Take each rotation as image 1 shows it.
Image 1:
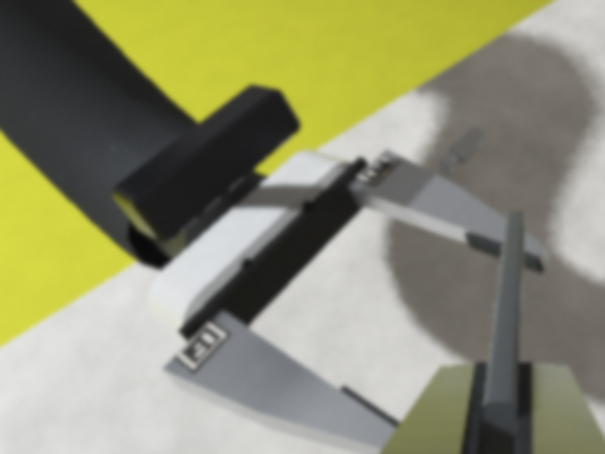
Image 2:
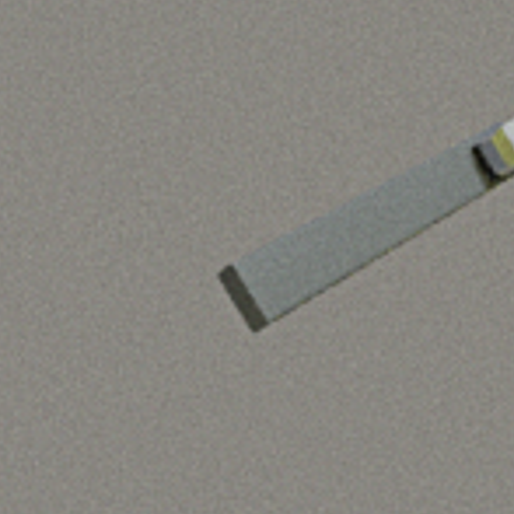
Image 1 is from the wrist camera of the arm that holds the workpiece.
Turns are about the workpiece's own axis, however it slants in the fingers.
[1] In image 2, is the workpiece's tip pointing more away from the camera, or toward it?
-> toward
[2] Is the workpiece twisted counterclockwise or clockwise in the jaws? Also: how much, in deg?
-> 0 degrees
